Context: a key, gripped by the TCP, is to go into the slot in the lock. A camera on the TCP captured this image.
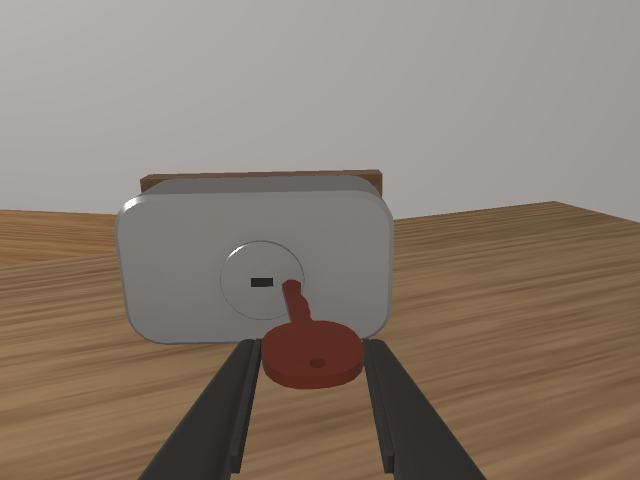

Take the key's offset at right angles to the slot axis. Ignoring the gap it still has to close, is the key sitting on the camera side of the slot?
Yes

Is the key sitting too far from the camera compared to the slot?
No

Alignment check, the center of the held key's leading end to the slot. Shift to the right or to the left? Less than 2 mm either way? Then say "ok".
Left

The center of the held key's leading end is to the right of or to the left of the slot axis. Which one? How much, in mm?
Right, 9.1 mm

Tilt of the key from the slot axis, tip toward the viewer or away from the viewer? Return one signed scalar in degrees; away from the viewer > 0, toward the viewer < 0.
-1

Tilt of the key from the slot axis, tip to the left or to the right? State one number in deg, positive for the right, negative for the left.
-10

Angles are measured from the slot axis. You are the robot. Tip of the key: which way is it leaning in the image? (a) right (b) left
b

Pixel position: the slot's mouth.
(262, 282)

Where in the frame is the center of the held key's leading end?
(290, 282)

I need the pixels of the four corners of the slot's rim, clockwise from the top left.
(250, 278), (272, 277), (273, 286), (251, 287)

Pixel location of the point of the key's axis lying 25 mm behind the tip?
(302, 321)

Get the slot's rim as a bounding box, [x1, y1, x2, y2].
[250, 277, 273, 287]

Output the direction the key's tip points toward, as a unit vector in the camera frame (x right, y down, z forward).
[-0.17, -0.33, 0.93]

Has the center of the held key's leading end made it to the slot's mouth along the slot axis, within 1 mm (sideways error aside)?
Yes

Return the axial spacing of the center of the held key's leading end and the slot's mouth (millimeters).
0.4 mm

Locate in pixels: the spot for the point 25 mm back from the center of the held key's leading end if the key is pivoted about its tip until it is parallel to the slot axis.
(287, 318)

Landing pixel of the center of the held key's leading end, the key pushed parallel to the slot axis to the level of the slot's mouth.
(291, 282)

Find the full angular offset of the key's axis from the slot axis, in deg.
10°
